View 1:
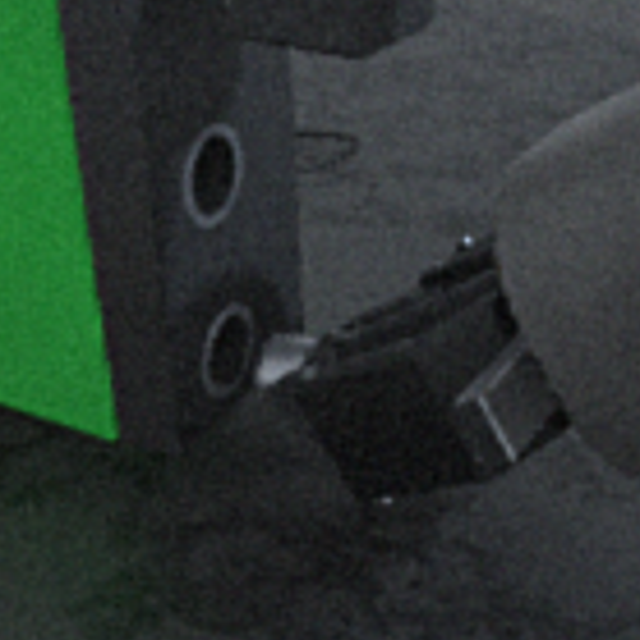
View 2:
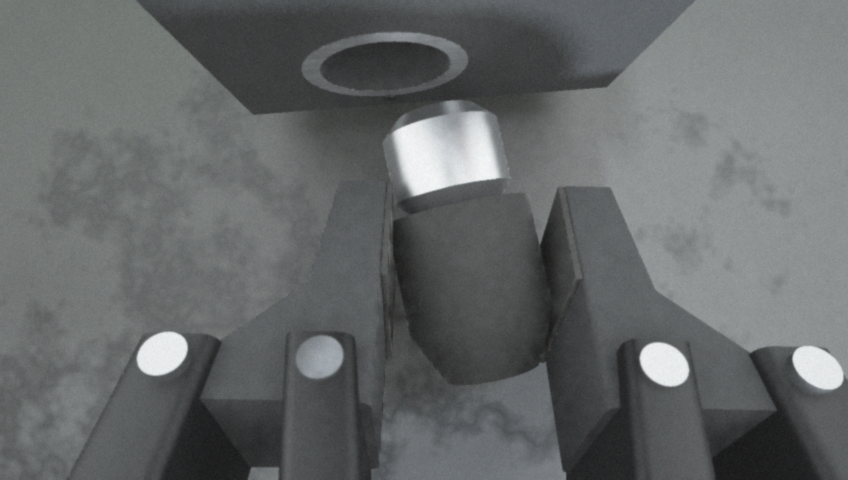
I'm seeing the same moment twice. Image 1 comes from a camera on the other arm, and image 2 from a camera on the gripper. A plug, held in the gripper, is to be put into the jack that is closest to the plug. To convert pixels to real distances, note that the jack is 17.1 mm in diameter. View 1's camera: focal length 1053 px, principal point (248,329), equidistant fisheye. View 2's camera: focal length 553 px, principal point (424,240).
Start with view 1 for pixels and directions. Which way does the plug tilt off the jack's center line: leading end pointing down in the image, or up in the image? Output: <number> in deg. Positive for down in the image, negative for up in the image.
4

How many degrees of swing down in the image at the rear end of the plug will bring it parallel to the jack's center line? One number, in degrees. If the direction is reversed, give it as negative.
4

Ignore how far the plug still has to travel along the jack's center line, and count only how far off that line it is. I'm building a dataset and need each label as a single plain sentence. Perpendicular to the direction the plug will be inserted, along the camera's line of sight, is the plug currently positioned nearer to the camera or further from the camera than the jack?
It is positioned further from the camera.

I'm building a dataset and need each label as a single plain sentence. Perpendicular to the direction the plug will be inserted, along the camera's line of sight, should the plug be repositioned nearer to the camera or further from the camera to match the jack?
It should be repositioned nearer to the camera.

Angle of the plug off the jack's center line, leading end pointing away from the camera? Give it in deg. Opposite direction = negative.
-6

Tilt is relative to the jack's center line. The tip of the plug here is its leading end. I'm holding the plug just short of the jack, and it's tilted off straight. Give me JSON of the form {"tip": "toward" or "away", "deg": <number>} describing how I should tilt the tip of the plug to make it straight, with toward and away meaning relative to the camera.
{"tip": "away", "deg": 6}

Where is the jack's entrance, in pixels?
(228,351)

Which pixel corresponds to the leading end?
(263,367)

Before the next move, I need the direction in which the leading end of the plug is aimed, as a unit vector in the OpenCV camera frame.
[-0.92, -0.14, 0.37]

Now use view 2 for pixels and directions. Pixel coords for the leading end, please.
(435,115)

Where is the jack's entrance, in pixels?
(385,68)

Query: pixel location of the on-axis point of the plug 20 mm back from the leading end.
(466,252)

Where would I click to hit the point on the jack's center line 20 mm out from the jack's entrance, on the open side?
(398,220)

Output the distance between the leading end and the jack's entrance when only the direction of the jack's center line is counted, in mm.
4.8 mm

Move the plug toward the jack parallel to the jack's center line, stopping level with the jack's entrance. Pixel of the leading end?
(433,82)

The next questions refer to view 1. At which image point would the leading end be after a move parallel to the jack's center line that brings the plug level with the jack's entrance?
(245,362)

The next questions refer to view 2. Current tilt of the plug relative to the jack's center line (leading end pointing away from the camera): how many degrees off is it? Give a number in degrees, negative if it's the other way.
0
